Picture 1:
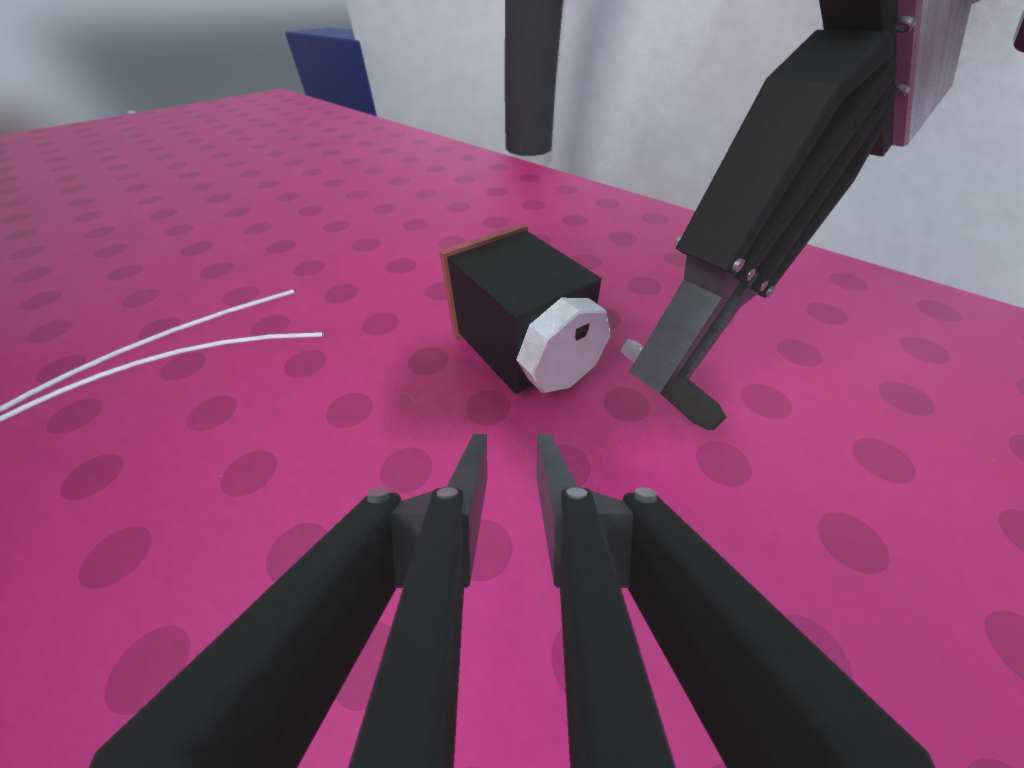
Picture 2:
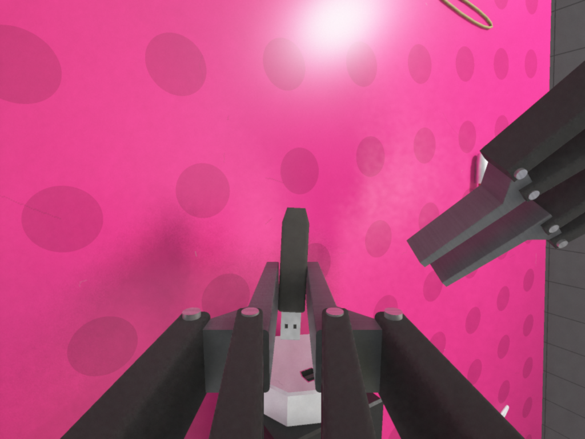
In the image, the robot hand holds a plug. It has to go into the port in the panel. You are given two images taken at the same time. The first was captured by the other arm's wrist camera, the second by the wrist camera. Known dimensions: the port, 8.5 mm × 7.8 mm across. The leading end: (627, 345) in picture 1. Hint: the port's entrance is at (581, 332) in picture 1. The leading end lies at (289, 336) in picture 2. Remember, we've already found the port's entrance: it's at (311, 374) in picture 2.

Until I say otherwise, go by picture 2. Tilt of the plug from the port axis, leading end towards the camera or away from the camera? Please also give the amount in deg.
towards, 4°
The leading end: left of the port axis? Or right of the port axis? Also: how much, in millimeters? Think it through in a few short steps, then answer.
Leading end at (289, 336), port at (311, 374)
Gap along the axis ≈ 20.5 mm
Pushed straight in, it lands at (289, 382)
Its miss has a component of 22.0 px left
Scale that way ≈ 2.3 px/mm
Offset = 22.0 / 2.3 = 9.6 mm
=> left, 9.6 mm
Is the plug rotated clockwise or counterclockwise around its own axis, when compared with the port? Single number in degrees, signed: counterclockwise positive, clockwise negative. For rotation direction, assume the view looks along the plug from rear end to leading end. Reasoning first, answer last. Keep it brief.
Across its leading end, its midline runs from (280, 335) to (299, 336)
Matched to the port, that would run from (281, 338) to (297, 334)
So it's rolled about 32° clockwise
=> -32
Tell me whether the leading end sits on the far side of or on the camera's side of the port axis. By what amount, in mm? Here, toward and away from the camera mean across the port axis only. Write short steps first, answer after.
Picture 2: leading end at (289, 336), port at (311, 374)
Picture 1: leading end at (627, 345), port at (581, 332)
Let g be the gap along the axis, d the offset away from picture 2's camera, and s the offset to the right in picture 2
s ≈ -9.6 mm
In picture 2 it looks 13.8 mm out along the axis: 0.85 g + 0.53 d + 0.02 s = 13.8
In picture 1 it looks -8.4 mm across the axis (down is positive): 0.97 d + 0.23 s = -8.4
Solving: g = 20.4 mm, d = -6.4 mm
=> camera's side, 6.4 mm
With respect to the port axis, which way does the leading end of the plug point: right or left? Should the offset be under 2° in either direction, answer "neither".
neither
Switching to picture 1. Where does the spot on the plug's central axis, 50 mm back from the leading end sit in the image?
(710, 417)
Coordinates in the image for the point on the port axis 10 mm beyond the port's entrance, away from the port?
(595, 343)
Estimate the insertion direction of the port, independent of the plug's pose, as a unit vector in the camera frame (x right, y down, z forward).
[-0.56, -0.60, 0.57]
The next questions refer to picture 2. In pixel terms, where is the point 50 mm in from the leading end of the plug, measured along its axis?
(295, 217)
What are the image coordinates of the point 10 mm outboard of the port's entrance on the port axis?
(311, 353)
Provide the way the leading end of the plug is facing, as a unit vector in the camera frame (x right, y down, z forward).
[-0.05, 1.00, 0.05]
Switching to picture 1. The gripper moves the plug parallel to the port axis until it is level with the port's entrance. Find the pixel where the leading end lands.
(598, 324)
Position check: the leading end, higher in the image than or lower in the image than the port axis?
higher
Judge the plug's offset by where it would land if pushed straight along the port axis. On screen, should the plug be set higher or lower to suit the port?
lower
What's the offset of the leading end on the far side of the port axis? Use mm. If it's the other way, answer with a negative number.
8.0
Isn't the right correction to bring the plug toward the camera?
Yes
